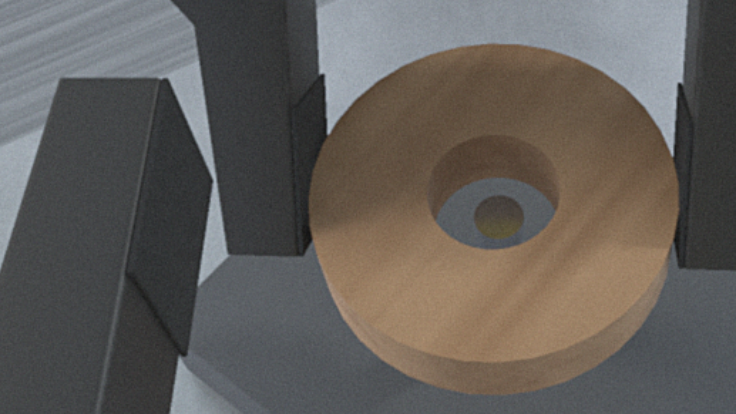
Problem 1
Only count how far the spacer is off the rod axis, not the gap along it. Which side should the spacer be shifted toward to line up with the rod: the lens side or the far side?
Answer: the far side
